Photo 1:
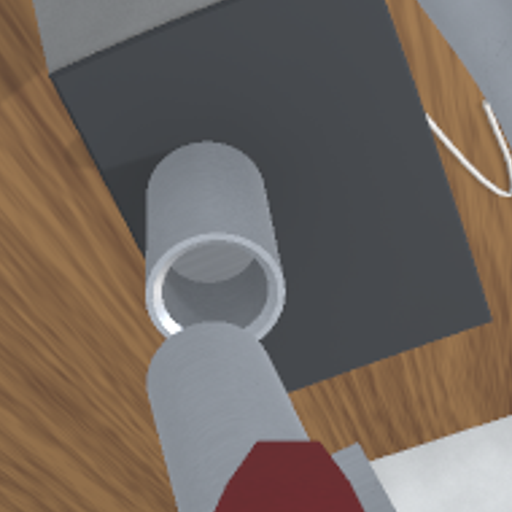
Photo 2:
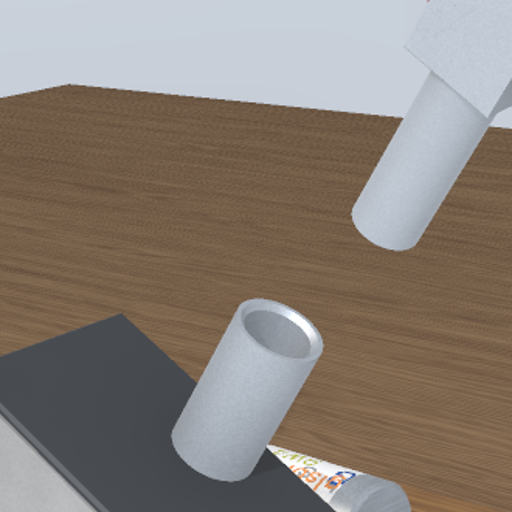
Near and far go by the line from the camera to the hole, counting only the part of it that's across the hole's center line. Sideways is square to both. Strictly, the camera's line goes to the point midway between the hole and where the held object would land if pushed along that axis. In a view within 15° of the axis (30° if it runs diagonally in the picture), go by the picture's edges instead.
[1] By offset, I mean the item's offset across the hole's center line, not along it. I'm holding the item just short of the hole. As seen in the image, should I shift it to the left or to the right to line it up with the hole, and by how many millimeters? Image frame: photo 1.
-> To the right, 2.2 mm

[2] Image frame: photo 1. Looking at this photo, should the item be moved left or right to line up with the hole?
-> It should be moved right.

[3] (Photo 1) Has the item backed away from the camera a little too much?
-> No

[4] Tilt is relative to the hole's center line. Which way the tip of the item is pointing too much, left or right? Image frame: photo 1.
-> It points too much to the left.

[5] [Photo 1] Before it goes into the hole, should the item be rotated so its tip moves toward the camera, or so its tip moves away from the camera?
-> It should be rotated so its tip moves toward the camera.

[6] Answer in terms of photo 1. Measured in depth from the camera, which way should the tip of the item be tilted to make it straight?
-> Toward the camera

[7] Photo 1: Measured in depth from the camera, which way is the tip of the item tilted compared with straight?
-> Away from the camera
